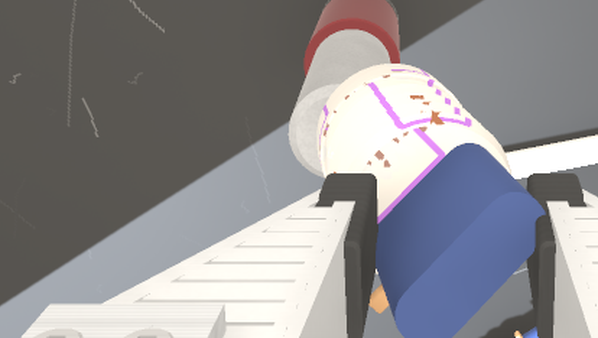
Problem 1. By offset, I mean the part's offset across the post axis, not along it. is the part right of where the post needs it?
yes
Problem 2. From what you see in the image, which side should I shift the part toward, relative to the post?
The left
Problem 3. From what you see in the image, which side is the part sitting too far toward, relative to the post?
The right
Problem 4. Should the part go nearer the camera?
No
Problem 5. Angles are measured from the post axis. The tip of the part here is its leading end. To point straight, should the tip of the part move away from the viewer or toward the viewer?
toward
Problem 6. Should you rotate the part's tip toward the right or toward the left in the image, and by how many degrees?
Toward the right, 10.1°
